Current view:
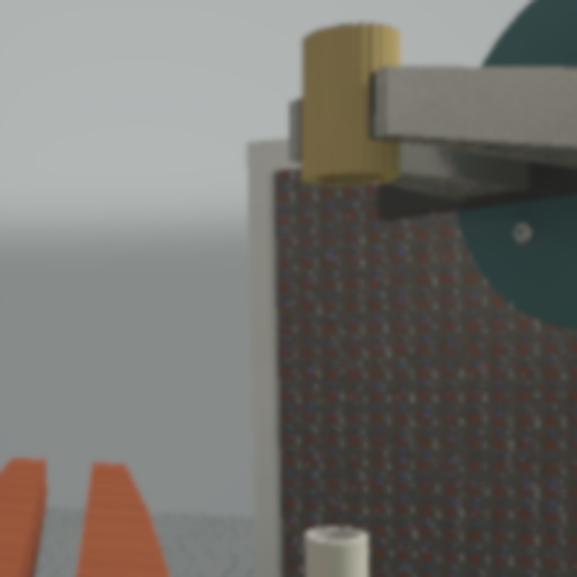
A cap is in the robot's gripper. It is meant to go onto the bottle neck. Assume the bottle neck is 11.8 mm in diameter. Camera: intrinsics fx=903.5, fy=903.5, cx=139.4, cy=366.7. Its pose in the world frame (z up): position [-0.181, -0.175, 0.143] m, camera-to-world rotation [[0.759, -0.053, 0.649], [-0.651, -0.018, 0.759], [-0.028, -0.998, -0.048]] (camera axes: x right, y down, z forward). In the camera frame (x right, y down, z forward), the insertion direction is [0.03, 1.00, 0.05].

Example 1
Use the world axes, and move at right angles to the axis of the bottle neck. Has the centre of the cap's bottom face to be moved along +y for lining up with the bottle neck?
yes
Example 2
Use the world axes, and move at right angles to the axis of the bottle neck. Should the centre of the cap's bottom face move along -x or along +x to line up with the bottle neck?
-x
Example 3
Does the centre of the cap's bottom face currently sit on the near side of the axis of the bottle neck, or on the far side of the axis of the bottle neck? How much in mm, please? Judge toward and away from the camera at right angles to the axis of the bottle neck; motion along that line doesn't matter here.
Can't tell exactly from this view: somewhere between 4.0 mm to the near side and 7.0 mm to the far side. I'd look again from closer, or from another side.
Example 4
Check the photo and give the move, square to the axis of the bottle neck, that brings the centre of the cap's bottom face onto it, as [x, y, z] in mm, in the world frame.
[-4.6, 1.4, 0.0]
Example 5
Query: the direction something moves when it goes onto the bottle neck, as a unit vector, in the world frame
[0.00, 0.00, -1.00]
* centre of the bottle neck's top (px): (335, 534)
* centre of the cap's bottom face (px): (350, 178)
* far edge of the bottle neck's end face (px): (335, 527)
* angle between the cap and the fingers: 90 degrees
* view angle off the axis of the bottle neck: 77 degrees
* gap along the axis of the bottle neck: 69.1 mm
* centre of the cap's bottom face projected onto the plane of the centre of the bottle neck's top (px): (355, 531)
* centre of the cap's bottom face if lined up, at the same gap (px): (329, 177)
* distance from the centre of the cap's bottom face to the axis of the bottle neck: 4.8 mm
